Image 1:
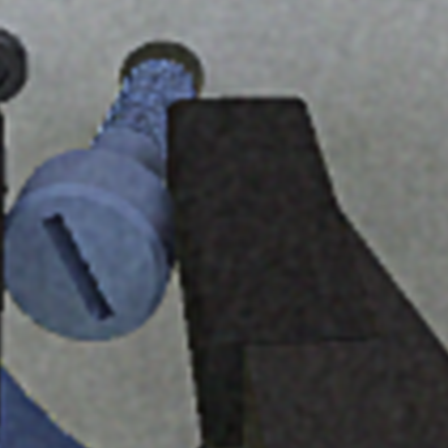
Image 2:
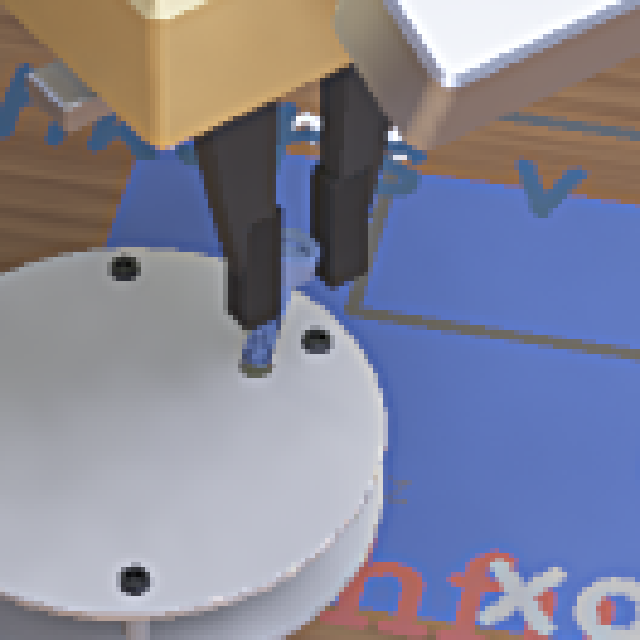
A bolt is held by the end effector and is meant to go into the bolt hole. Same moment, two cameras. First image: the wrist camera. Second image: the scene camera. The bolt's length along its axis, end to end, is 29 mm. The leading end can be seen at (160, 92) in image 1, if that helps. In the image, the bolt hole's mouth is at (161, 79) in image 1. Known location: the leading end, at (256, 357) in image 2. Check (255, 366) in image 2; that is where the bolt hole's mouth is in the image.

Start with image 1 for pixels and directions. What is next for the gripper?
Swing the bolt's tail end 13 deg to the right and 7 deg away from the viewer, pivoting on its leading end. Then slide it straight in.
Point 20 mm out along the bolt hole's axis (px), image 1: (180, 209)
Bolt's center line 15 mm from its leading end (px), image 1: (123, 172)
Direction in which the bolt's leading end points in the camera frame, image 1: [0.28, -0.31, 0.91]
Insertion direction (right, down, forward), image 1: [0.03, -0.39, 0.92]
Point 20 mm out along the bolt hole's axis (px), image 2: (255, 292)
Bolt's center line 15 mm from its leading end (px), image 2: (274, 300)
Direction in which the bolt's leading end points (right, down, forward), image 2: [-0.26, 0.63, 0.73]
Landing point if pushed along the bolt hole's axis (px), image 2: (256, 365)
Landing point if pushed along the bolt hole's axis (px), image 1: (158, 79)
